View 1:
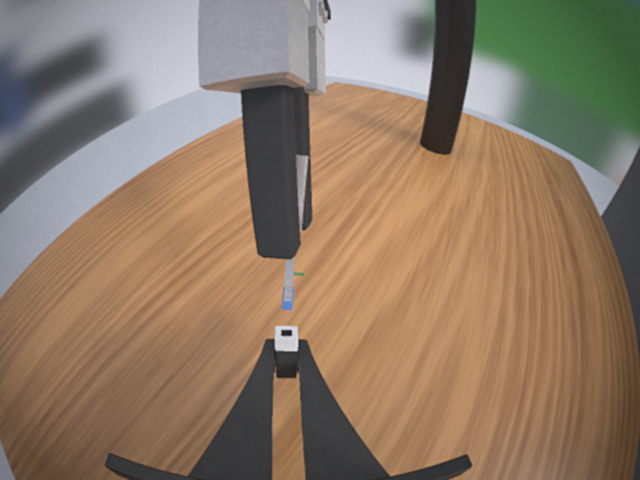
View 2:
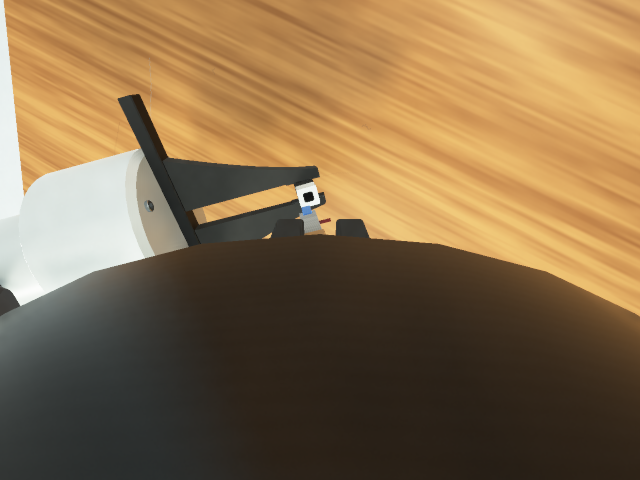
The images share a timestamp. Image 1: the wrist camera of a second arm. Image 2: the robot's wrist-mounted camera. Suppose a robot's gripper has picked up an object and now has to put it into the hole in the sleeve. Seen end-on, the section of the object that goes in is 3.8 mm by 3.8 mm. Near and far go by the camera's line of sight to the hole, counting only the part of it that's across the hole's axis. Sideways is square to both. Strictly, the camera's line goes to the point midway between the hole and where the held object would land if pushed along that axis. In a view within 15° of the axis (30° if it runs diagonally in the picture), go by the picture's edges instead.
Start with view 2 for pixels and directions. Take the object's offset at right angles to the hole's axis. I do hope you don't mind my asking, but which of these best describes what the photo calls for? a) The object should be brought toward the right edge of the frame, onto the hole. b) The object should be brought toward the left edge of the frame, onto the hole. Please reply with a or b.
a
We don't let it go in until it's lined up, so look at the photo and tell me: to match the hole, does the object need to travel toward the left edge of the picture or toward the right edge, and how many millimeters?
Toward the right edge, 3.1 mm
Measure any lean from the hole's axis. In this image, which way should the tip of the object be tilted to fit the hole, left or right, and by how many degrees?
Left, 2 degrees
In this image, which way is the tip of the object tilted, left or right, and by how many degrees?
Right, 2 degrees
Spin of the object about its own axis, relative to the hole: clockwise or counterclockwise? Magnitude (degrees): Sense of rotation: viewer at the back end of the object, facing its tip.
Unclear from this view: probably between 12° clockwise and 16° counterclockwise. I'd look again from closer, or from another side.
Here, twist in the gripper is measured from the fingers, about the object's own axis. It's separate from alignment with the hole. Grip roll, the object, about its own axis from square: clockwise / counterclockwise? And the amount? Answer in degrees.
Unclear from this view: somewhere between 7° clockwise and 21° counterclockwise. I'd look again from closer, or from another side.
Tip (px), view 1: [287, 307]
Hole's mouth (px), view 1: [286, 332]
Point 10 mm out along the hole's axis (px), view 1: [286, 312]
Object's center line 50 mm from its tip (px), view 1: [297, 167]
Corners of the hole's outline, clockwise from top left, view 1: [281, 329], [291, 329], [292, 336], [281, 336]
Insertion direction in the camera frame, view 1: [-0.07, 0.95, 0.31]
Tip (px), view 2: [306, 210]
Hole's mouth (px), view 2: [308, 197]
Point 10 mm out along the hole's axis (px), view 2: [311, 204]
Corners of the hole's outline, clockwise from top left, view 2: [302, 193], [312, 191], [314, 200], [305, 202]
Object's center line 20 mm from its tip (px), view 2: [312, 230]
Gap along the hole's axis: 14.7 mm
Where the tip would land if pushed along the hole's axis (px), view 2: [302, 199]
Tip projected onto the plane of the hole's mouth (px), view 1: [287, 337]
